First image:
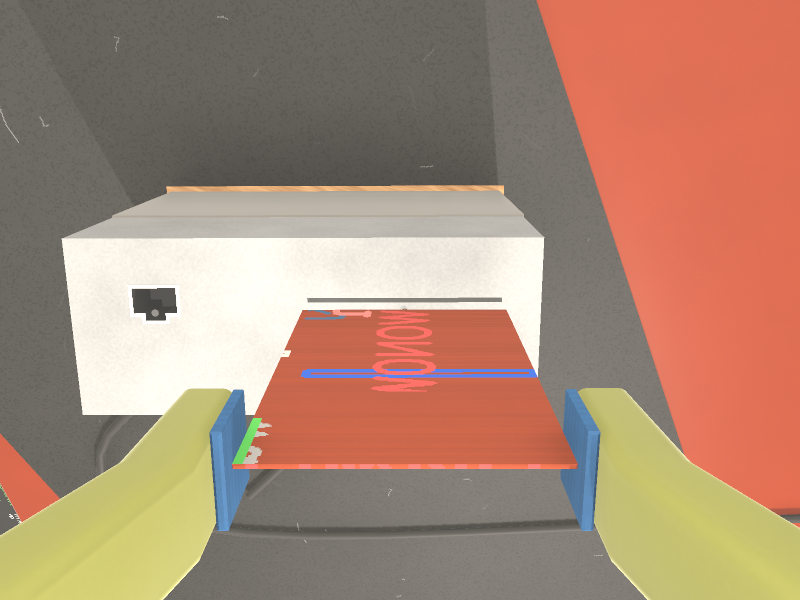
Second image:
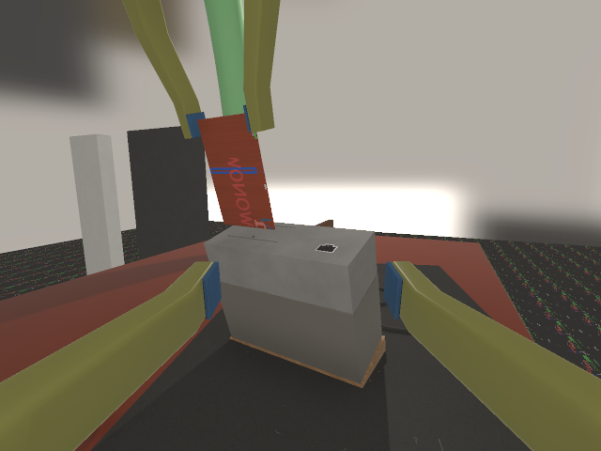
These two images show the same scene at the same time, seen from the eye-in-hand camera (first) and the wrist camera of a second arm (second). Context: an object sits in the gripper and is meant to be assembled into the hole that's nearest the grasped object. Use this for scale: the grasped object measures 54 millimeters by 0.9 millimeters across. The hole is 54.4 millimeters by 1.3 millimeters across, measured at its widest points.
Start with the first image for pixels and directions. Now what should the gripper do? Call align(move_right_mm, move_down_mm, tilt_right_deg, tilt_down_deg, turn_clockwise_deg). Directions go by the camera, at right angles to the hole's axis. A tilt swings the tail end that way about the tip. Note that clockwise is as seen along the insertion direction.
align(0.1, -0.1, 0, -1, 0)
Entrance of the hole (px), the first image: (404, 300)
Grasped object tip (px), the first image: (404, 311)
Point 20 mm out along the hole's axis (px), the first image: (404, 320)
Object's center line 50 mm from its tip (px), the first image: (404, 381)
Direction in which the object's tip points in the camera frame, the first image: [0.01, -0.27, 0.96]
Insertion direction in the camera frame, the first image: [0.00, -0.26, 0.97]
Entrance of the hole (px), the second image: (250, 238)
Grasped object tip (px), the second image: (248, 226)
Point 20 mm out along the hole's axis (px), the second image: (245, 216)
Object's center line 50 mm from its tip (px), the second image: (234, 166)
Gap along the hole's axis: 10.7 mm
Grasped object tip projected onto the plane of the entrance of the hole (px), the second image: (251, 238)
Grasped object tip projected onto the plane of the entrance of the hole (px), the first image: (404, 300)
